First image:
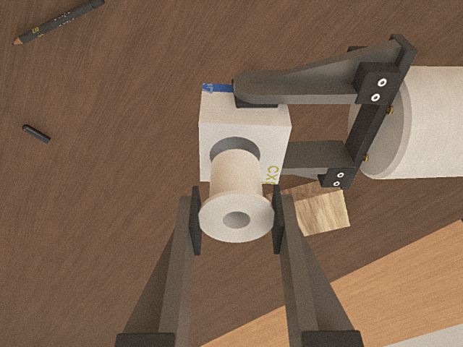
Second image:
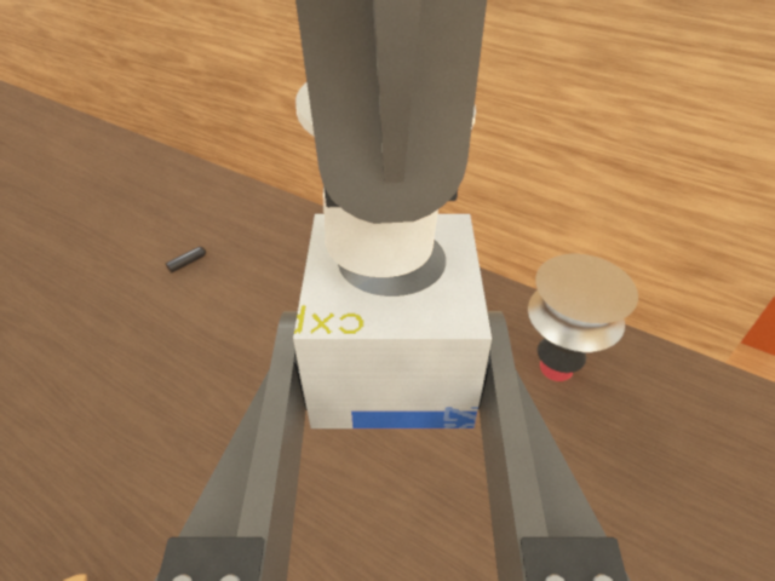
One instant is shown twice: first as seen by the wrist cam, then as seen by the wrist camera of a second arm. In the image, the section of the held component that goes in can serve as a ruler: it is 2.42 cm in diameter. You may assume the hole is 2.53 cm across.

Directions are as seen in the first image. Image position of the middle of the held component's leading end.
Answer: (235, 168)
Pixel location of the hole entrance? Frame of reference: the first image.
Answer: (234, 156)
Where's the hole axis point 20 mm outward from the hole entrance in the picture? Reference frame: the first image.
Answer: (235, 186)
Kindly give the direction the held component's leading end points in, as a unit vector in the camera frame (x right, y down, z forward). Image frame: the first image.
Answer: [-0.02, -0.70, 0.71]
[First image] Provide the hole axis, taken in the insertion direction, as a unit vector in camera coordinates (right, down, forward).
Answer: [-0.01, -0.74, 0.67]
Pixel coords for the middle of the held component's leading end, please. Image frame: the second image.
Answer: (379, 240)
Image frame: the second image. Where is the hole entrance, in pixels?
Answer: (392, 258)
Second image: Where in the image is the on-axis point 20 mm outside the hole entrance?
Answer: (391, 184)
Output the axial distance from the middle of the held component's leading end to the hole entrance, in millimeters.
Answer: 5.5 mm
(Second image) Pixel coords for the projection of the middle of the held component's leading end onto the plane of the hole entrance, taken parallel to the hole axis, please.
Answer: (379, 259)
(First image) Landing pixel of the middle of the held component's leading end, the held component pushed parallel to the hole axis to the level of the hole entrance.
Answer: (235, 160)
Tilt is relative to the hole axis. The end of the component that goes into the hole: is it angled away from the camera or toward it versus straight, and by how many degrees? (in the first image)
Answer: Away from the camera, 3°
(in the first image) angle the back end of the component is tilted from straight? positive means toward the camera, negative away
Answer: +3°
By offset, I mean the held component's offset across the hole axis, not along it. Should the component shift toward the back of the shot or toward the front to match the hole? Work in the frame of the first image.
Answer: Toward the front
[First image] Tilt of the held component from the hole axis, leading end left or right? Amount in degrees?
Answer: 0°
